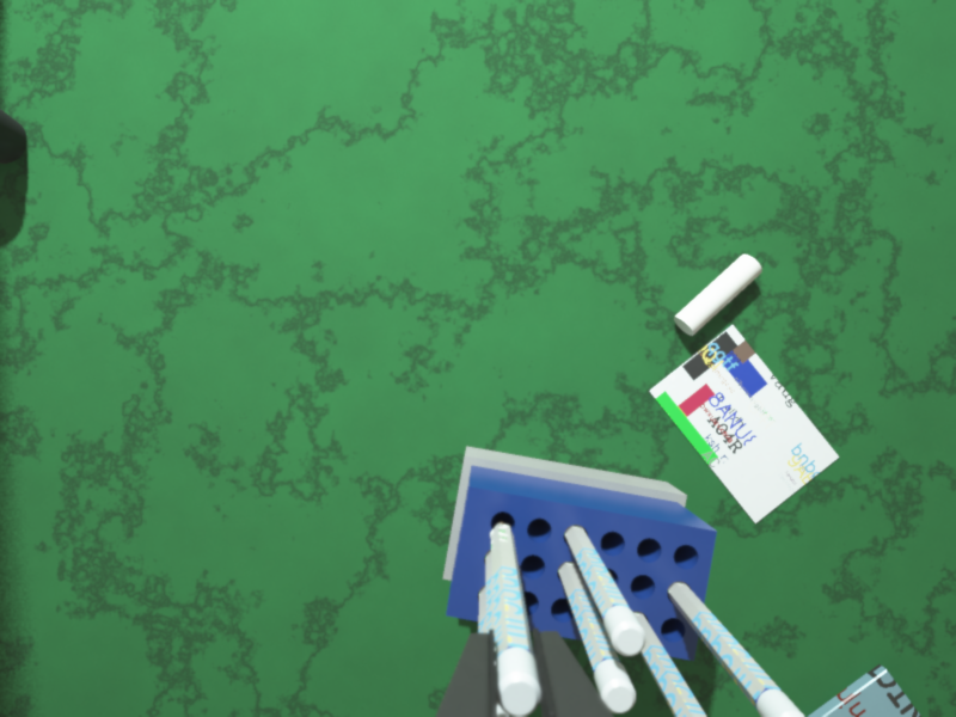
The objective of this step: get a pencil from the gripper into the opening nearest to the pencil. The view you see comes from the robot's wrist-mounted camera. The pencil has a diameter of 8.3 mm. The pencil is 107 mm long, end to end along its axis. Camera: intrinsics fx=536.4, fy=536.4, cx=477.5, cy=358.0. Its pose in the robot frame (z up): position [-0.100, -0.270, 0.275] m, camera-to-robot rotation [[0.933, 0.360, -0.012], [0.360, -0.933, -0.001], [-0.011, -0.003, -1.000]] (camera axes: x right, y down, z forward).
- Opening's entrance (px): (502, 523)
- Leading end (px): (500, 523)
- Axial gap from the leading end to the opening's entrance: 0 mm
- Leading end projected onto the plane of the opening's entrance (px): (500, 523)
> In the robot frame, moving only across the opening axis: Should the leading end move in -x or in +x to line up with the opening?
+x
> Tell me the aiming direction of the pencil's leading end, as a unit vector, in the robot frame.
[0.00, 0.00, -1.00]
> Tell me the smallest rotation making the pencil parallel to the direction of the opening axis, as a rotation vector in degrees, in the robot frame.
[0, 0, 0]
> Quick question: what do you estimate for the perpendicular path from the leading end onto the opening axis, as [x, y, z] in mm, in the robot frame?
[0.8, 0.0, 0.0]
